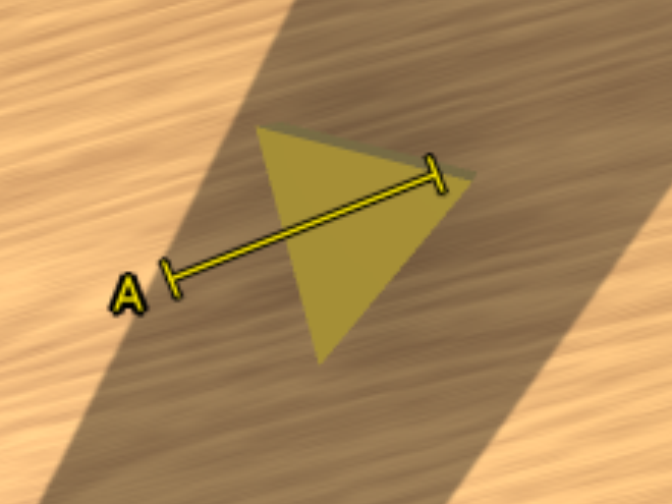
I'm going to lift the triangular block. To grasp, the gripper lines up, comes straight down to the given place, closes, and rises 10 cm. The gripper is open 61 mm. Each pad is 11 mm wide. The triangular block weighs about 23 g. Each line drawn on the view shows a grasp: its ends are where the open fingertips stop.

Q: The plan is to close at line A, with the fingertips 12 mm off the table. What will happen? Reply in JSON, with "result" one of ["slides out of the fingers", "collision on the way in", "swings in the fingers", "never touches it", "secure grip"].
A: {"result": "collision on the way in"}
